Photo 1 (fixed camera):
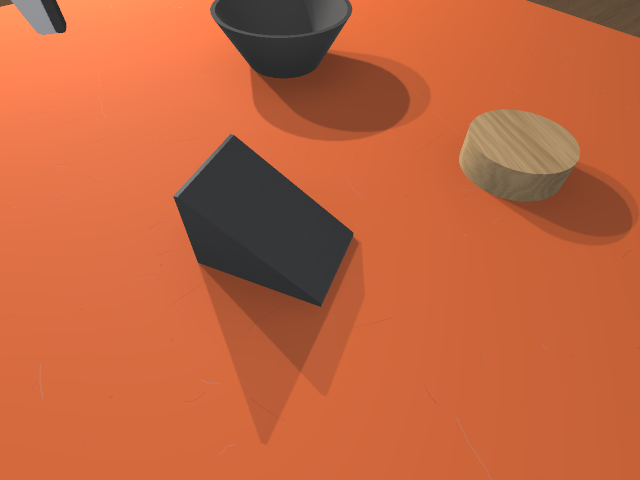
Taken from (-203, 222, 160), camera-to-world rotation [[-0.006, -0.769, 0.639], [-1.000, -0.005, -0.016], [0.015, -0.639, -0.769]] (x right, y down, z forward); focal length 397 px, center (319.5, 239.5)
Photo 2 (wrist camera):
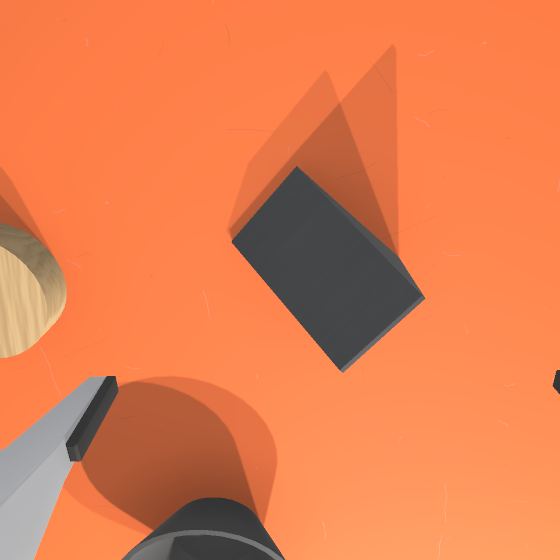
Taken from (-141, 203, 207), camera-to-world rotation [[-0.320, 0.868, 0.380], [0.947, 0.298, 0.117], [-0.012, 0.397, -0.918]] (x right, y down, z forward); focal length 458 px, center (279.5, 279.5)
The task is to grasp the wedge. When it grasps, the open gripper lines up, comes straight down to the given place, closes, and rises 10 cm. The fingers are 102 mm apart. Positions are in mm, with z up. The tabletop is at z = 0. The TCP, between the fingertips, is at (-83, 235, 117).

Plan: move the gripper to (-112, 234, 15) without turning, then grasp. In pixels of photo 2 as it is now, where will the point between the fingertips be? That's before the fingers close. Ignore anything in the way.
(334, 179)

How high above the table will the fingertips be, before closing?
15 mm

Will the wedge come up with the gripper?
No

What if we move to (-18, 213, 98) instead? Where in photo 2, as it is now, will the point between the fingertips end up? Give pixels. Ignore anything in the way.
(192, 484)

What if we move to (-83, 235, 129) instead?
(339, 414)

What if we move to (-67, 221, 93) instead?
(260, 362)
